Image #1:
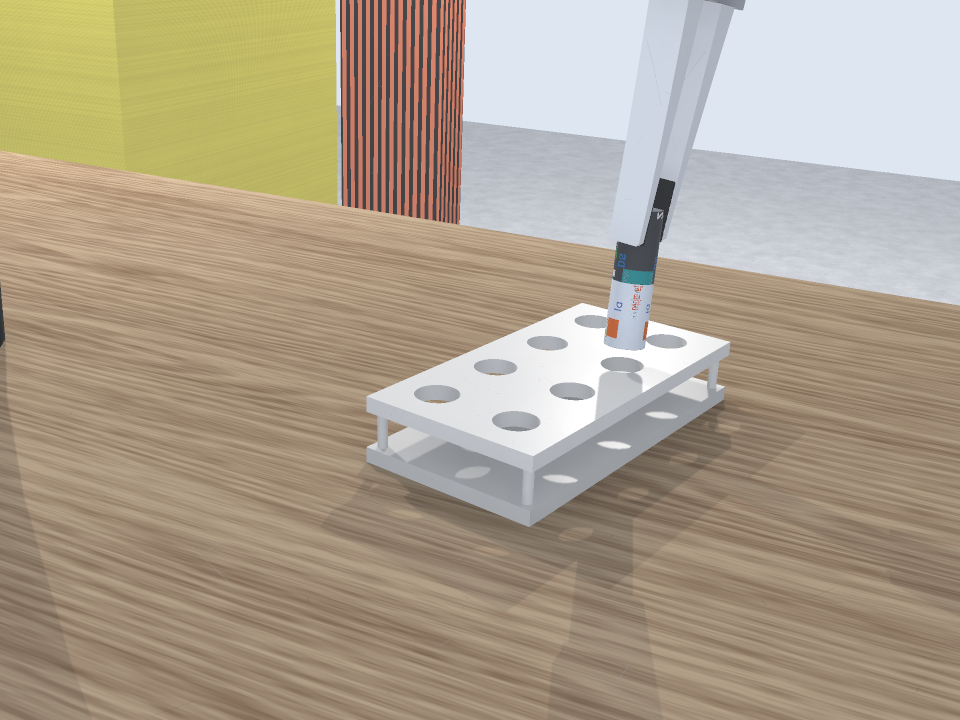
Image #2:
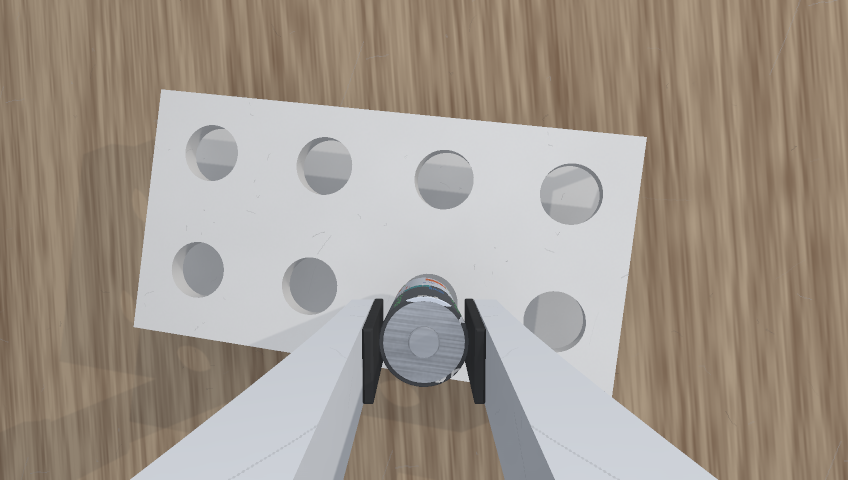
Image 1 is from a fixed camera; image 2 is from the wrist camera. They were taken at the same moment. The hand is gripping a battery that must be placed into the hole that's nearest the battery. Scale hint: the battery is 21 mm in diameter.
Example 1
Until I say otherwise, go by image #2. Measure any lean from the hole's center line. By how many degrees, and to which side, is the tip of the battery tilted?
8° to the left
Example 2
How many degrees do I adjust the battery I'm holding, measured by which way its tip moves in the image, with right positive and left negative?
8°
